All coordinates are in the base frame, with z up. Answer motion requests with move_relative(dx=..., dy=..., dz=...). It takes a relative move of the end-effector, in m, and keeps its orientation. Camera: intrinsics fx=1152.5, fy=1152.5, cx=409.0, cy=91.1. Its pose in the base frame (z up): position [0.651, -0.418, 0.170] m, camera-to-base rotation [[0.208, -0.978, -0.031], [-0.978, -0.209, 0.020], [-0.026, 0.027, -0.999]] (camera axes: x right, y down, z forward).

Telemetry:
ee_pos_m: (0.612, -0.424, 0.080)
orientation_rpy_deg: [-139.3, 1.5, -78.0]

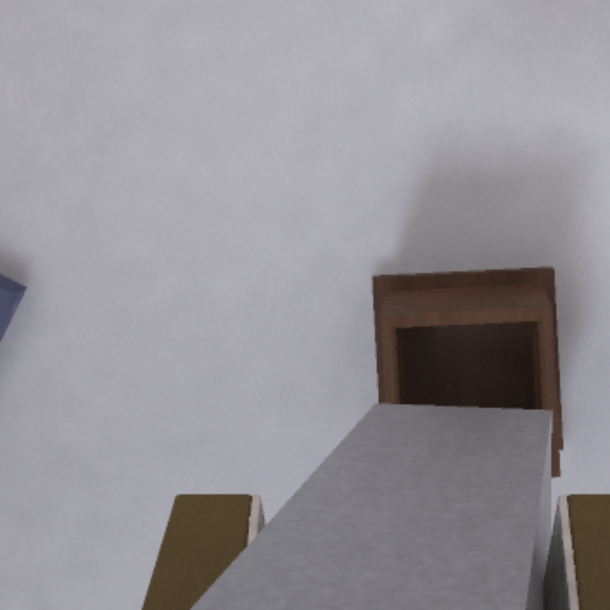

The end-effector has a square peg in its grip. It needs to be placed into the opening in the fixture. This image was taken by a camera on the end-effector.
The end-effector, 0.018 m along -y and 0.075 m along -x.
move_relative(dx=-0.075, dy=-0.018, dz=0.000)
